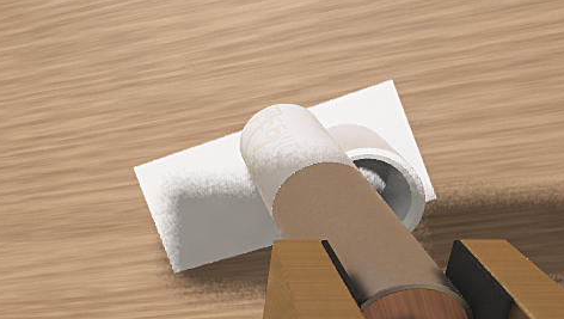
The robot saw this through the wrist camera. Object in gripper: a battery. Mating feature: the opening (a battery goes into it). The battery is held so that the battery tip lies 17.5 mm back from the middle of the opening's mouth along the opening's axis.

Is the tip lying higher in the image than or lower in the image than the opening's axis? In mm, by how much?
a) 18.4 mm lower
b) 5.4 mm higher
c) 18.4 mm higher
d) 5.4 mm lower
c

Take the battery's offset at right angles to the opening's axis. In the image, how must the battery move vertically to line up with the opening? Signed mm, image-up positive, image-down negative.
-18.4 mm

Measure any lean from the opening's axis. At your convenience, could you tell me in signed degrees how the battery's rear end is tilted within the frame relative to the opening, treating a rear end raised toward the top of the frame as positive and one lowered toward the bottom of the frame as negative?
-15°

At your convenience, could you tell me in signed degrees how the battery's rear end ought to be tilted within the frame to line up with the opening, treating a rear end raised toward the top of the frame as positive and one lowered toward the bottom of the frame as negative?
+15°
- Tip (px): (280, 140)
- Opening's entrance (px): (368, 199)
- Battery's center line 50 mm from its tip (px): (357, 259)
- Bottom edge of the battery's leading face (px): (275, 176)
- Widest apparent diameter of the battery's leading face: 84 px
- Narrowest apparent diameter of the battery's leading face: 71 px
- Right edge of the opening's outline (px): (412, 202)
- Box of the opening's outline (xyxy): [325, 159, 412, 238]
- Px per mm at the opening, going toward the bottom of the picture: 3.5
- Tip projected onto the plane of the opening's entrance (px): (278, 129)
